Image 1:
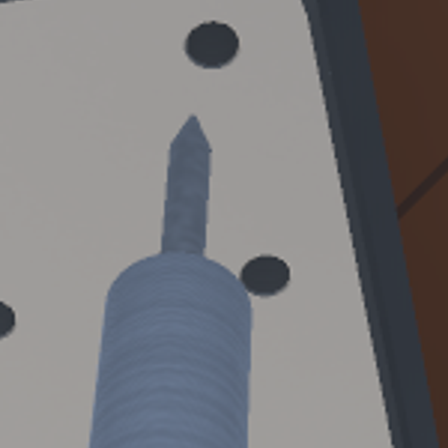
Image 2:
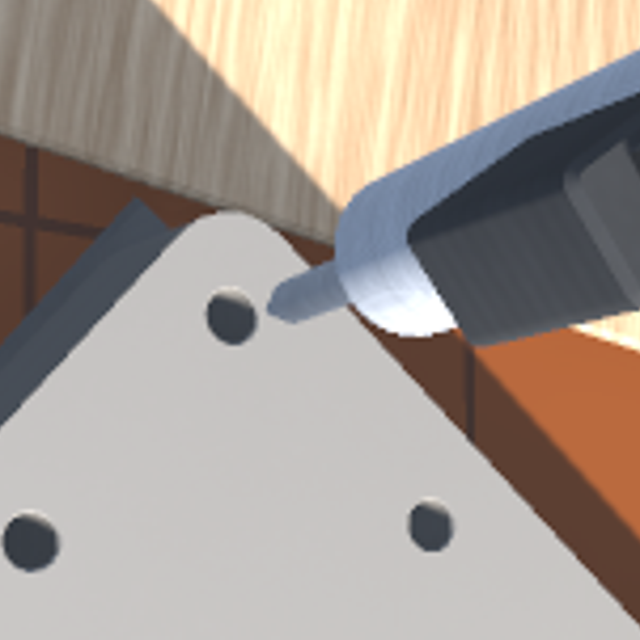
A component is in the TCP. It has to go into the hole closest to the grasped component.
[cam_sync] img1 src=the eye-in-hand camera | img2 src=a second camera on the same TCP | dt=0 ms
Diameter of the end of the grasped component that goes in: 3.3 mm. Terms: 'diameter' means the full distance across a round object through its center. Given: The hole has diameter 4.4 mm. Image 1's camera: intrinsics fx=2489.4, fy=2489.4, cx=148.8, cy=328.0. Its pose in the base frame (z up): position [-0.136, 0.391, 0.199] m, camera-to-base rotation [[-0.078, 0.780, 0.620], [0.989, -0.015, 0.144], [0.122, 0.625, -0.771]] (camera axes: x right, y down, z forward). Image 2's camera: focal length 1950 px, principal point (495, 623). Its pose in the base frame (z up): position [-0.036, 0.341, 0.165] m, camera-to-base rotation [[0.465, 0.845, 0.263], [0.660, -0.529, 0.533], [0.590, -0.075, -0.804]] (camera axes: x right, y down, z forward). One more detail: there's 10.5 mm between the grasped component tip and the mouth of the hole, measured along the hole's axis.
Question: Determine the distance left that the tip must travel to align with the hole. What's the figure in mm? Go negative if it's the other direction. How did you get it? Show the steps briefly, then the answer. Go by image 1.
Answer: Tip at (192, 116), hole at (212, 45)
Gap along the axis ≈ 10.5 mm
Pushed straight in, it lands at (191, 43)
Its miss has a component of 21.6 px left
Scale that way ≈ 11.92 px/mm
Offset = 21.6 / 11.92 = 1.8 mm
Answer: -1.8

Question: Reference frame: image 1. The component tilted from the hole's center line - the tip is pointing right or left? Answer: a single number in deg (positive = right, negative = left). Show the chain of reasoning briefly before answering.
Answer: Tip at (192, 116)
30 mm back along its center line: (175, 342)
If it were straight, that would be at (198, 362)
The difference has a component of 21.9 px left
At about 14.03 px/mm, that's 21.9 / 14.03 = 1.6 mm
Its rear end leans asin(1.6 / 30) = 3° that way, so its tip points right
Answer: +3

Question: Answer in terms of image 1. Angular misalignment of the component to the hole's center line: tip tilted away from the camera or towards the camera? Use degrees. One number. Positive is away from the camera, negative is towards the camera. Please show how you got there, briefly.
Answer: If it were straight, the component would be seen about 36° from end-on
It's seen about 32° from end-on
Its rear end leans 36 - 32 = 4° towards the camera, so its tip points away from the camera
Answer: +4

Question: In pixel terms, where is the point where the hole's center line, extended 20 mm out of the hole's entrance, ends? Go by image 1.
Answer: (217, 189)

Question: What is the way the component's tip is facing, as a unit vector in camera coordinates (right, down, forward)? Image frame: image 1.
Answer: [0.05, -0.60, 0.80]

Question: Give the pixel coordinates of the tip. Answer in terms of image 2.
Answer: (268, 310)

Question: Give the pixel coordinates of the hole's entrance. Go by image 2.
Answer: (232, 315)

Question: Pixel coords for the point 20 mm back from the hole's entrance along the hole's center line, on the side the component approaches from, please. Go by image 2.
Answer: (342, 284)

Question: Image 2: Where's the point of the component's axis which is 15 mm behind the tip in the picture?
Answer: (342, 281)

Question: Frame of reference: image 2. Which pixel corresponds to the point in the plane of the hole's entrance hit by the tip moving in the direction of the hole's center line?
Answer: (214, 325)

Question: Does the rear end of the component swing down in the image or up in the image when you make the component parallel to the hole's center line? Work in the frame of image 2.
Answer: Down
